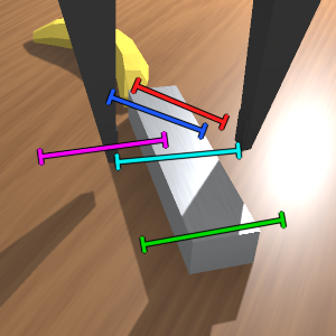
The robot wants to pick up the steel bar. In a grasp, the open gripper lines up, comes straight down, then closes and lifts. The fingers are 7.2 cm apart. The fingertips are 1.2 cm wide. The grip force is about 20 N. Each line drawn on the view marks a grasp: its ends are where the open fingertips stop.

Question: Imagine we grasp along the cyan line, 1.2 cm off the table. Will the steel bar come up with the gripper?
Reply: Yes.
